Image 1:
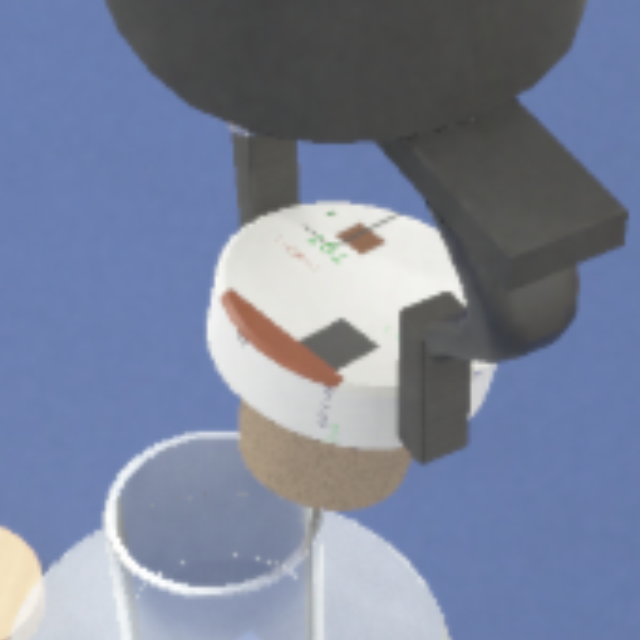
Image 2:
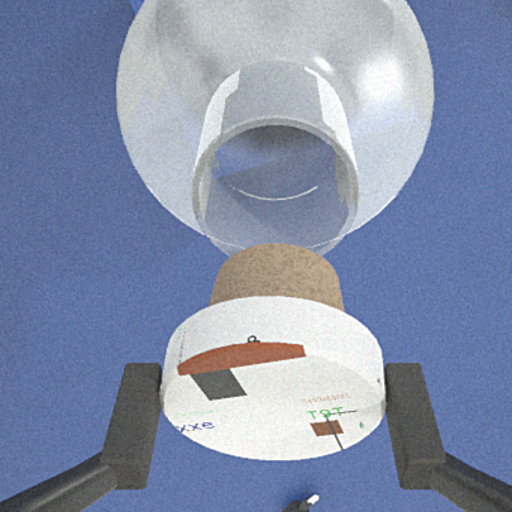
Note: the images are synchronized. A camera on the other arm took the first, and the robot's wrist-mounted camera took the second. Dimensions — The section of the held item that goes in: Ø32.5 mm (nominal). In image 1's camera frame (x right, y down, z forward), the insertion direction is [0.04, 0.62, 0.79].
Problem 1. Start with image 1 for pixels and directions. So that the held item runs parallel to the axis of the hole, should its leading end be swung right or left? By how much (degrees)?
Right, 11°

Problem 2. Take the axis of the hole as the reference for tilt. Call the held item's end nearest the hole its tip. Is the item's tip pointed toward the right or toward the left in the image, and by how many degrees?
Toward the left, 11°
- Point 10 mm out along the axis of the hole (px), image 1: (209, 468)
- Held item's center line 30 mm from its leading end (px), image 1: (359, 308)
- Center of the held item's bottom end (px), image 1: (323, 448)
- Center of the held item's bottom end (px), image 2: (277, 287)

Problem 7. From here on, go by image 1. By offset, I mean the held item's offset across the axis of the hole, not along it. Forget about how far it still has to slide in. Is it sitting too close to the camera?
No
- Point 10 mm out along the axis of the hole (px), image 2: (275, 224)
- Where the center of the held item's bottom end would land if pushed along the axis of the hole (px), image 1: (323, 462)
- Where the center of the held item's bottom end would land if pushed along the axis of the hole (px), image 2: (277, 279)

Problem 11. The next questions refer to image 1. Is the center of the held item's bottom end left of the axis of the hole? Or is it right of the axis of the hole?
Right
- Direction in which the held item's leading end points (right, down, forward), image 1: [-0.15, 0.65, 0.74]
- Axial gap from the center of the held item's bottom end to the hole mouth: 3.5 mm
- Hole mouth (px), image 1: (212, 509)

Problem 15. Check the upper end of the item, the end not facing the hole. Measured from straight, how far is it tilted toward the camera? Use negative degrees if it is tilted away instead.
-3°

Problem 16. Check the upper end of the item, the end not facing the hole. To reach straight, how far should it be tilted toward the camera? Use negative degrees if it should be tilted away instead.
3°
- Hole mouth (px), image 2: (275, 199)
